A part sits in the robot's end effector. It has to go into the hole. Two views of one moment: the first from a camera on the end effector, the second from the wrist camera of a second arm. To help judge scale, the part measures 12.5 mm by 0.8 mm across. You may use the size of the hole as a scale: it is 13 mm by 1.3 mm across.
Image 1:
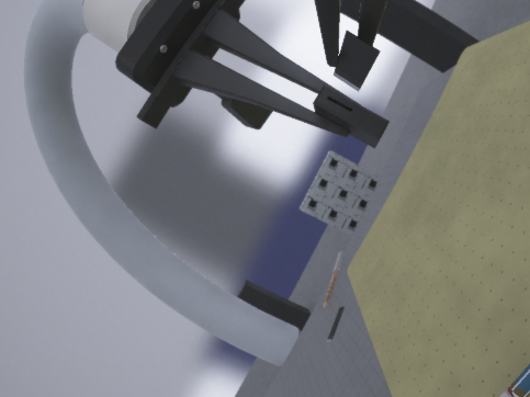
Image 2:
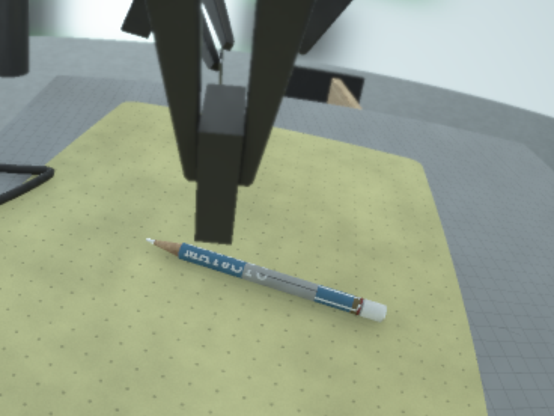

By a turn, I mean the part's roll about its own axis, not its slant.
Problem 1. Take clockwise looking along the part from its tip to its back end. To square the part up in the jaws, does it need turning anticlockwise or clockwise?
clockwise

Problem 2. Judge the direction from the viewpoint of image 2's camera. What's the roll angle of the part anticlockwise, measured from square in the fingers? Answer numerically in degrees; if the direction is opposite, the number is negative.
+27

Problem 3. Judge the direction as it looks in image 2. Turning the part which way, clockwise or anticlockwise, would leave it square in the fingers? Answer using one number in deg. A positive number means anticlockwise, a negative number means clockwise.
-27
